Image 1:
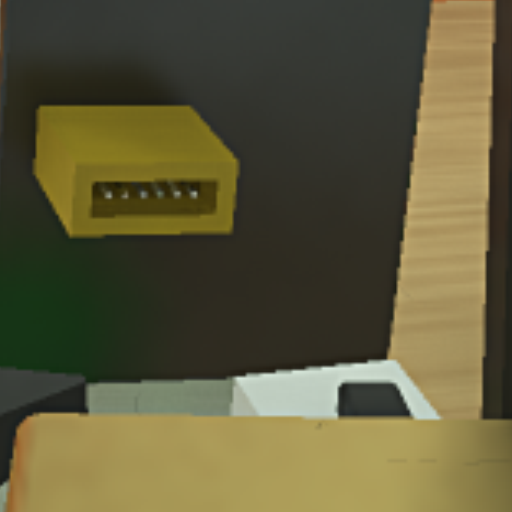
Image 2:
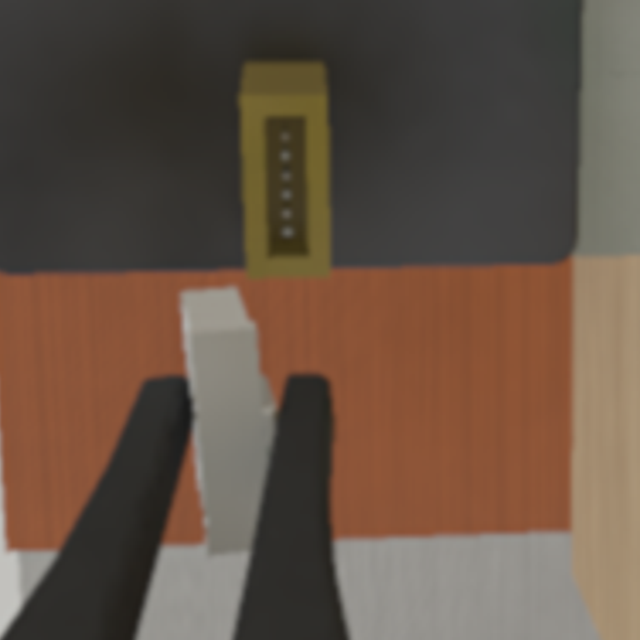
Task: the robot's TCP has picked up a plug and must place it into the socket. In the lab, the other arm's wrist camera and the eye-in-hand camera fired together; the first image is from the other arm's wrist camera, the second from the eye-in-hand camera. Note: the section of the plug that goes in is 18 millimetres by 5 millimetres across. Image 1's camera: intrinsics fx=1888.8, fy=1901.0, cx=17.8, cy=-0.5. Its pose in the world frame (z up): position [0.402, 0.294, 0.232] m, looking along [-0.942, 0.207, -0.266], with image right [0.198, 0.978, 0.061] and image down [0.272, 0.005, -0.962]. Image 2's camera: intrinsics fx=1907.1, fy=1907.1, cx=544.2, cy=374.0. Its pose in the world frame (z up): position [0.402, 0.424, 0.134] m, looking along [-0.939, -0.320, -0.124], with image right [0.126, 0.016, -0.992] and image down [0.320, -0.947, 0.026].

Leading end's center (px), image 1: (312, 387)
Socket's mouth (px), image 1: (154, 198)
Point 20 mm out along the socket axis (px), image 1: (195, 255)
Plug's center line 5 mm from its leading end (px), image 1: (330, 414)
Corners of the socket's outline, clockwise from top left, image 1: (92, 181), (218, 179), (215, 215), (90, 217)
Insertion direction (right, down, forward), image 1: [-0.20, -0.27, 0.94]
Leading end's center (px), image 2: (216, 383)
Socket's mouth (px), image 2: (286, 187)
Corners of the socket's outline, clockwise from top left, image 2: (262, 116), (305, 116), (309, 257), (267, 257)
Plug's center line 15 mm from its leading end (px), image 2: (228, 429)
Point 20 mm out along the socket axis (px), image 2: (286, 226)
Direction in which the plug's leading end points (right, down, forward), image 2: [-0.23, -0.26, 0.94]
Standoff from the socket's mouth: 69.2 mm
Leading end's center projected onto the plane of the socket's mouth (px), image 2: (236, 207)
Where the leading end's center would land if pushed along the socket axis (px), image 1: (141, 155)
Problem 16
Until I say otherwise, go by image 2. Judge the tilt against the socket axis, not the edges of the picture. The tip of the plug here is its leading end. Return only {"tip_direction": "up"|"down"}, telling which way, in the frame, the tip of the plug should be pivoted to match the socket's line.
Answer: {"tip_direction": "up"}
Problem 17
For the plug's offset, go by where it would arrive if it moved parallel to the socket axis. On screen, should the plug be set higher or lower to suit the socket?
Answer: higher
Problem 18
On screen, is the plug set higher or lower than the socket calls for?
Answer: lower
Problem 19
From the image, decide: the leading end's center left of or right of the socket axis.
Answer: Left
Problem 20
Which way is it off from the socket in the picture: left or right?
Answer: Left
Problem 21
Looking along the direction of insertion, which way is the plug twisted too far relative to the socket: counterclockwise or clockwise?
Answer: counterclockwise
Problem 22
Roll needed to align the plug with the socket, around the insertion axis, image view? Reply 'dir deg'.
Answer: cw 2
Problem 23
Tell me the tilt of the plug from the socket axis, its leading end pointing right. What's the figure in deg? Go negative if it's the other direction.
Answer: -6
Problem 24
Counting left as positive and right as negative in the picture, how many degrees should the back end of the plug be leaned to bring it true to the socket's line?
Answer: 6°
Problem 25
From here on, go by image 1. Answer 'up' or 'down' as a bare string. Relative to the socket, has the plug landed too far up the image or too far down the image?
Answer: up
